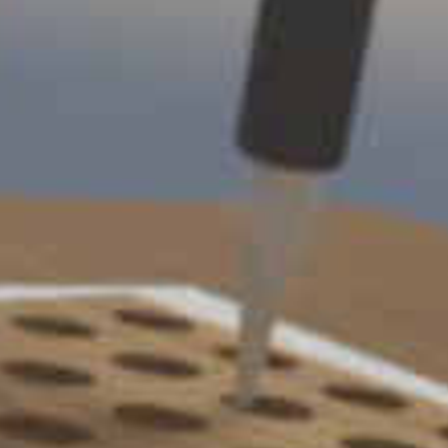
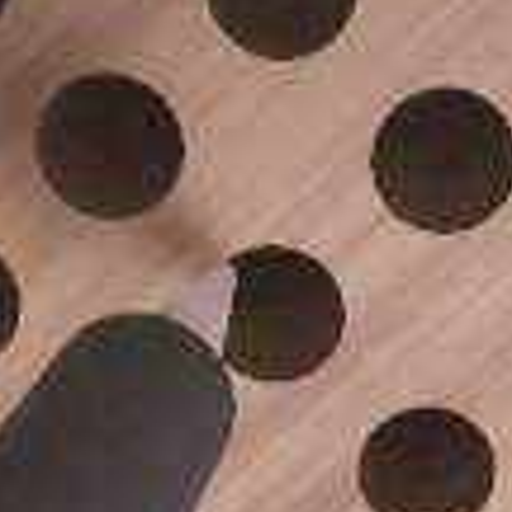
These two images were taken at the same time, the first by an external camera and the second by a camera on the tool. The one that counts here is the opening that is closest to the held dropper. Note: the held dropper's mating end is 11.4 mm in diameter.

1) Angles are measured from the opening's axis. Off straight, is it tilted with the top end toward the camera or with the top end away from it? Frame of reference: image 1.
Top toward
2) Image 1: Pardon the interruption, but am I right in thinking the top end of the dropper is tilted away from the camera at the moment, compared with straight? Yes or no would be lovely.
No
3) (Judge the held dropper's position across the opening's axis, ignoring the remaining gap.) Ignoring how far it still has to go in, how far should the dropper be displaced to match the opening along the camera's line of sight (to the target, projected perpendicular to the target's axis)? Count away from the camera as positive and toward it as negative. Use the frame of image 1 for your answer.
+5.3 mm
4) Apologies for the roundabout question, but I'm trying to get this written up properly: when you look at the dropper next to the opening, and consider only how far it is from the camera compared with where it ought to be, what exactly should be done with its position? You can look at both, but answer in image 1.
Move it farther from the camera
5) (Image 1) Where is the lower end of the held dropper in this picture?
(241, 404)
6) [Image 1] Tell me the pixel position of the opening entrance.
(267, 406)
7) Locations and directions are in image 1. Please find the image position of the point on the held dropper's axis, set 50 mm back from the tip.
(304, 70)
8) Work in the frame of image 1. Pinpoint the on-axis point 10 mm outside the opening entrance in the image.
(279, 341)
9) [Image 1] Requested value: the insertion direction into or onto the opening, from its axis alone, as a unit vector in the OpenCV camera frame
[-0.17, 0.96, 0.23]
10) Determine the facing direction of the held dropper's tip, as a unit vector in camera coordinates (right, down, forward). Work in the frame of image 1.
[-0.18, 0.92, 0.34]
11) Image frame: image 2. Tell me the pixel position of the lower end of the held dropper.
(224, 274)
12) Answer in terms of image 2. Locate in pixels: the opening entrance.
(273, 315)
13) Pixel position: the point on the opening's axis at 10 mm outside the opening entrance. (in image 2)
(269, 346)
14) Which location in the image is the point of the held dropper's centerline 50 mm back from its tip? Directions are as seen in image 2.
(111, 450)
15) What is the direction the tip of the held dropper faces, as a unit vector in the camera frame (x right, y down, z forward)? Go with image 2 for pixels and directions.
[0.12, -0.45, 0.89]
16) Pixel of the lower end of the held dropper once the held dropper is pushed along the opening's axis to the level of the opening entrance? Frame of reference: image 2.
(224, 272)
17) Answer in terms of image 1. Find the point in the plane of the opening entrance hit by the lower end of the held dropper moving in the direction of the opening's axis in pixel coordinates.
(240, 410)
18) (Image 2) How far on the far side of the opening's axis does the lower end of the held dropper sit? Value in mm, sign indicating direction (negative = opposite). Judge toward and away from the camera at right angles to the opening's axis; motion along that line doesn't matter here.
-3.5
